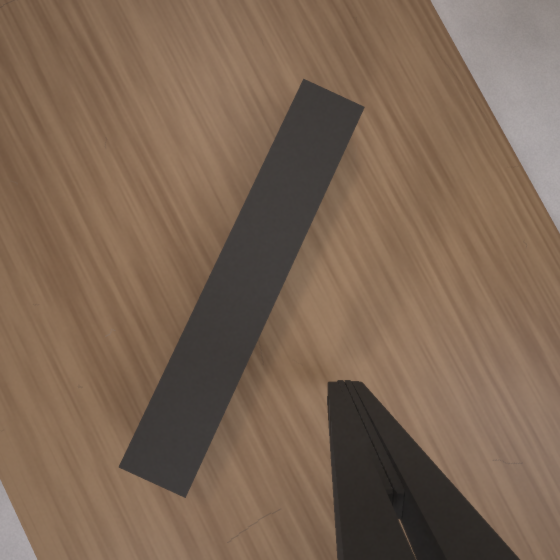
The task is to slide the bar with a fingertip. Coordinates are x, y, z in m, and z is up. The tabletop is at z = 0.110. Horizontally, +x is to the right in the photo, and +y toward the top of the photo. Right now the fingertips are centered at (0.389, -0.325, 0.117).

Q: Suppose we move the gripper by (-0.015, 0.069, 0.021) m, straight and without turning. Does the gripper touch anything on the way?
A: No.

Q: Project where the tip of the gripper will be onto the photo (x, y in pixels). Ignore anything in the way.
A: (306, 173)

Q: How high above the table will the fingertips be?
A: 0.028 m
